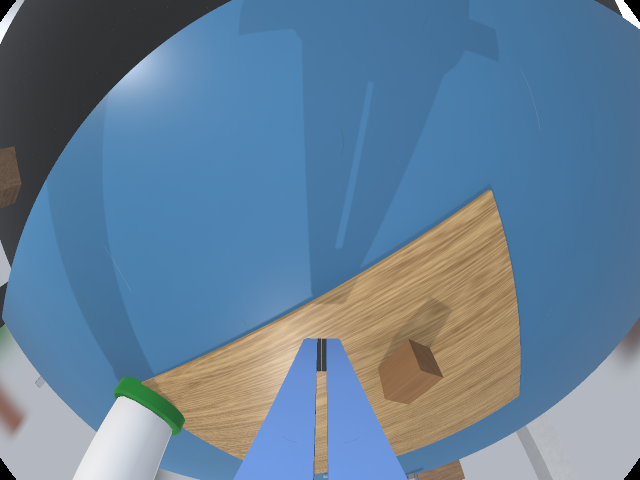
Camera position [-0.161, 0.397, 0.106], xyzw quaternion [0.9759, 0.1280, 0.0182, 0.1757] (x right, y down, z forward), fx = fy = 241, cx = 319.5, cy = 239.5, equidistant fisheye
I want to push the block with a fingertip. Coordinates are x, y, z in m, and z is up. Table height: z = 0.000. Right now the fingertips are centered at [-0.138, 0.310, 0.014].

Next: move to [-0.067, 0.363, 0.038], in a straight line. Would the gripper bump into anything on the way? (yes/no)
no

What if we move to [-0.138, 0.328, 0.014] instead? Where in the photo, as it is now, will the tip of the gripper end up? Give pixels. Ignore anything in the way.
[331, 315]
